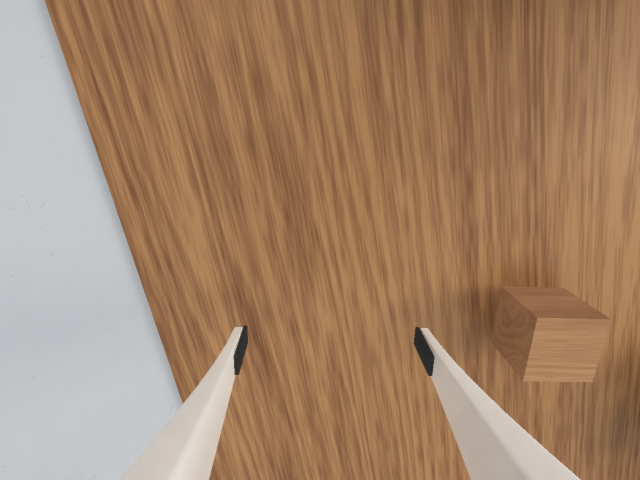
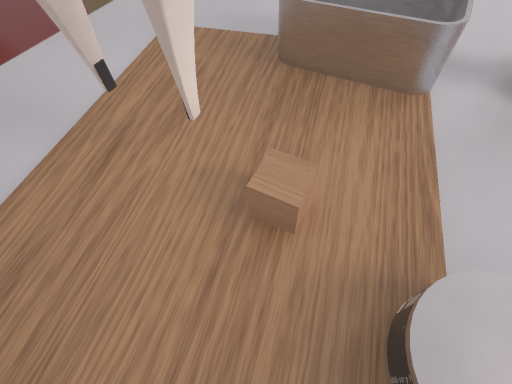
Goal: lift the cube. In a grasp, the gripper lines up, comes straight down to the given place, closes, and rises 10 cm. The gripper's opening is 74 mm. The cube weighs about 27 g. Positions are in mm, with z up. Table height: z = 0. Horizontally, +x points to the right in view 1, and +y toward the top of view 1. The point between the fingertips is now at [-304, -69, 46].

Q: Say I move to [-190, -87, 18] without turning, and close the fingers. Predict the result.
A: It's held firmly, and lifts cleanly.

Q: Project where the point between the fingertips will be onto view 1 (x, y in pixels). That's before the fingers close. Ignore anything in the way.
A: [541, 332]
